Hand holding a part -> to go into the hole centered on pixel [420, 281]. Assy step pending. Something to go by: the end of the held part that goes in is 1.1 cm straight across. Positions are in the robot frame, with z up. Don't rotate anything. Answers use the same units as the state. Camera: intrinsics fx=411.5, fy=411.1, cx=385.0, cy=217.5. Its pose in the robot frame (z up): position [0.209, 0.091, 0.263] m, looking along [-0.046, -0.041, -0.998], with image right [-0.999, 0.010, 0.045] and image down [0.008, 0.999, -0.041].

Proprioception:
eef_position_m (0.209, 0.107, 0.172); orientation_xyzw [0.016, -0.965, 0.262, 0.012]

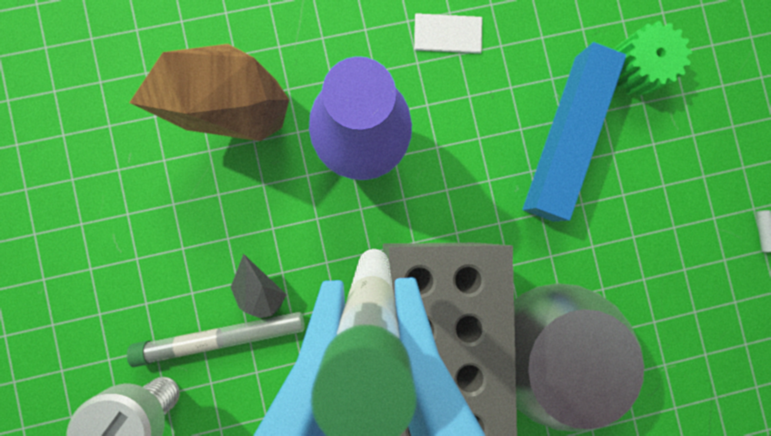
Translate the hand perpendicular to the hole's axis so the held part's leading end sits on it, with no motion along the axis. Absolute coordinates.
(0.188, 0.117, 0.172)
